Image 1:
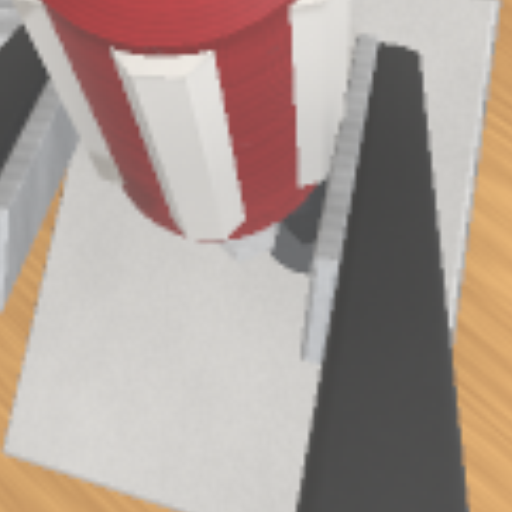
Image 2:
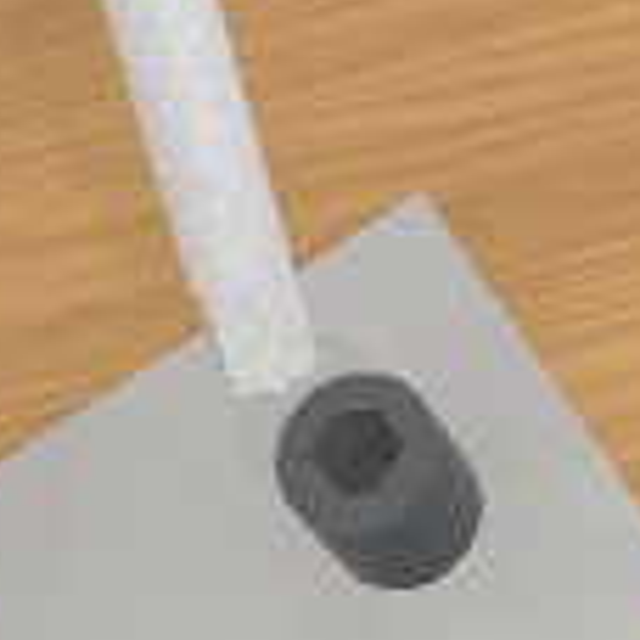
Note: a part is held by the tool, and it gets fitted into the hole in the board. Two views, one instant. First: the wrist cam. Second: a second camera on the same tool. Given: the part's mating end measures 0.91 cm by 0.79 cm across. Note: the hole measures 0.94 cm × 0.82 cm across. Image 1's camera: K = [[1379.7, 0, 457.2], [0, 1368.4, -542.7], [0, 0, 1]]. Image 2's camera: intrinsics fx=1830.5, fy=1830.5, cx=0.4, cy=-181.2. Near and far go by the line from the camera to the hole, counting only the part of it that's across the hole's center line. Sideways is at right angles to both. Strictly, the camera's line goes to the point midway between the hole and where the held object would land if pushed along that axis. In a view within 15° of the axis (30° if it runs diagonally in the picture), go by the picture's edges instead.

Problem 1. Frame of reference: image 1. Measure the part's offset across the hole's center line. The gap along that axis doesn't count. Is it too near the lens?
No
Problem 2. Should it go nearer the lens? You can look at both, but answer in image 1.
Yes
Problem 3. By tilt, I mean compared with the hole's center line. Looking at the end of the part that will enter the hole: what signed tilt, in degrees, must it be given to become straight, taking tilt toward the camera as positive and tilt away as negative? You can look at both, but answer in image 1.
25°
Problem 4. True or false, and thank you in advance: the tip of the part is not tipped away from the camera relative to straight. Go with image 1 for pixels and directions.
False
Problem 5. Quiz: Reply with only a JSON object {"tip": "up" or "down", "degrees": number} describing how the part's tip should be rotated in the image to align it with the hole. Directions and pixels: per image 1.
{"tip": "up", "degrees": 11}
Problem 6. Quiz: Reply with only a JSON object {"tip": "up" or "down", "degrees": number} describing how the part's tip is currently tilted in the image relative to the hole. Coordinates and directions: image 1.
{"tip": "down", "degrees": 11}
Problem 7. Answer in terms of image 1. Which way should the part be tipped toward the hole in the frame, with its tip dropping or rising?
rising
